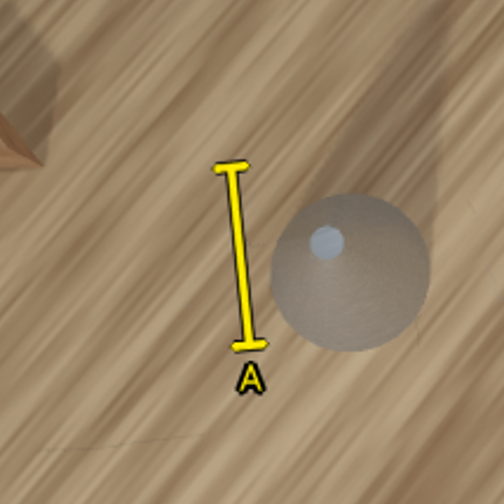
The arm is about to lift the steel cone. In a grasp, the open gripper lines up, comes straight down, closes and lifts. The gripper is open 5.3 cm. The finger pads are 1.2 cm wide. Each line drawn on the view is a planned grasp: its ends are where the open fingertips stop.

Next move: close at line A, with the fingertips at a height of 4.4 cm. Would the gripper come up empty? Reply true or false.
true
